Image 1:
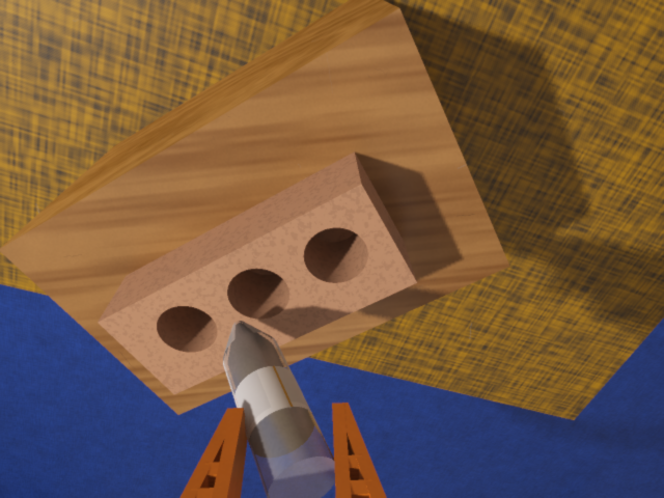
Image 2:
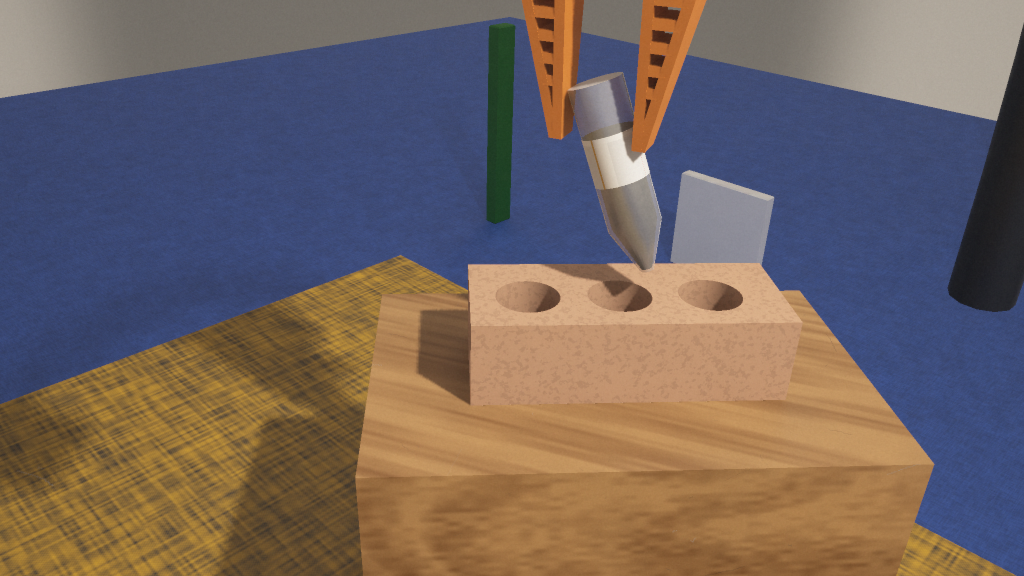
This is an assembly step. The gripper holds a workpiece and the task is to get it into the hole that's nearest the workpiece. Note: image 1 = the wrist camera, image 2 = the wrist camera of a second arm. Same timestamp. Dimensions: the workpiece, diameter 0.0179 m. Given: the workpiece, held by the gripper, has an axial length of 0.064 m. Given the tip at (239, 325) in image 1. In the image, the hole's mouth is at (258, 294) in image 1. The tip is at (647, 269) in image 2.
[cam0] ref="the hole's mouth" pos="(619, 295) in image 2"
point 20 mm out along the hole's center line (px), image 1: (252, 331)
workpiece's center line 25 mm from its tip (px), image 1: (259, 374)
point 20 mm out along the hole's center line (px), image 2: (625, 241)
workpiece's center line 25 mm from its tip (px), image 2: (627, 199)
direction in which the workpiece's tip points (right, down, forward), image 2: [0.30, 0.90, 0.32]
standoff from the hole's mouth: 8 mm
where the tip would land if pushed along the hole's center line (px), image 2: (644, 290)
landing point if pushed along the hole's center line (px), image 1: (242, 311)
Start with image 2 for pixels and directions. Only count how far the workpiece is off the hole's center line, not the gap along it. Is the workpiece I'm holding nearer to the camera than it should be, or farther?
It's farther than it should be.
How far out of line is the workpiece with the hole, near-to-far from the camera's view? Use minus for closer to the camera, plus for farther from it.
+5 mm
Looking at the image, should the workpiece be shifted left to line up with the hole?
Yes
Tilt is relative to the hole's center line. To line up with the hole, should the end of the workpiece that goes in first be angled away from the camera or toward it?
away
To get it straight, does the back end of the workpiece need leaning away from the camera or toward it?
Toward the camera
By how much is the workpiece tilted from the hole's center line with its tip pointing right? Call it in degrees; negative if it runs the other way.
20
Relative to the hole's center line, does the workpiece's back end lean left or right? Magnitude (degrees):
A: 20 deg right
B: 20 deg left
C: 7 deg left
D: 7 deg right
B
